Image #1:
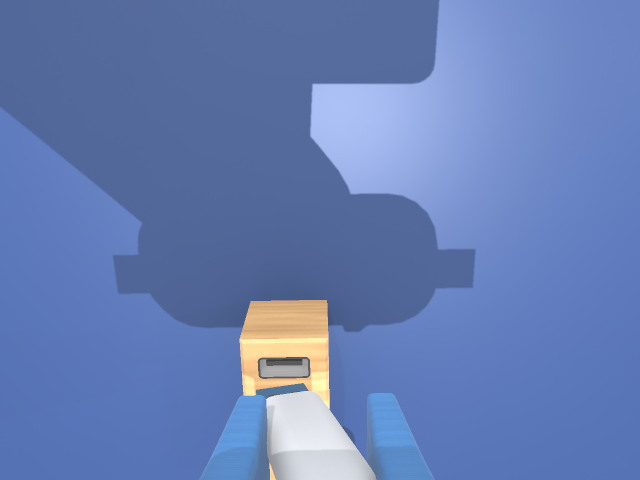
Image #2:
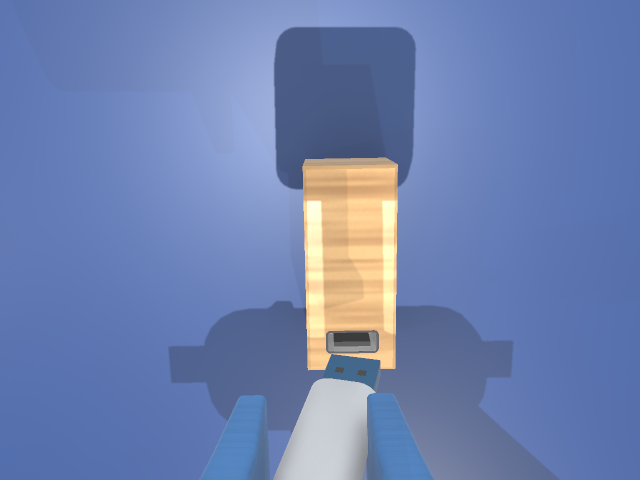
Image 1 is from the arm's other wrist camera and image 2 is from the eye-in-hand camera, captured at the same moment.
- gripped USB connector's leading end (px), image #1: (280, 394)
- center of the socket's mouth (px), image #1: (284, 367)
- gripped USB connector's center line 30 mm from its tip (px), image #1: (310, 452)
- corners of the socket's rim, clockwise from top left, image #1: (259, 359), (307, 358), (308, 376), (260, 376)
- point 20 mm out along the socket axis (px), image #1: (278, 414)
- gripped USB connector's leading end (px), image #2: (355, 364)
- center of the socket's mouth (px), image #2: (352, 342)
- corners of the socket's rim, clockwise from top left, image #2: (327, 333), (376, 332), (376, 350), (328, 351)
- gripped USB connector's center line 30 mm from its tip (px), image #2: (324, 461)
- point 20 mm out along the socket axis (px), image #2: (357, 377)
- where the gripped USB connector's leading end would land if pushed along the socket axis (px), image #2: (352, 342)
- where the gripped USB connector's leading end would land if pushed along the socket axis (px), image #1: (283, 367)
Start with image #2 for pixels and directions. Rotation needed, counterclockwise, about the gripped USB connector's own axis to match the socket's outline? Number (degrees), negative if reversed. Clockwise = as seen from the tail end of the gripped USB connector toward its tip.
0.0
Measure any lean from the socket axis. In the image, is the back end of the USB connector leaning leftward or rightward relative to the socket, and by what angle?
Leftward, 16.7°
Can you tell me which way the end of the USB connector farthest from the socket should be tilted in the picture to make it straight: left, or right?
Right
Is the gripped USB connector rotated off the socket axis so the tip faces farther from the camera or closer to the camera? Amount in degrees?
closer, 10.3 deg
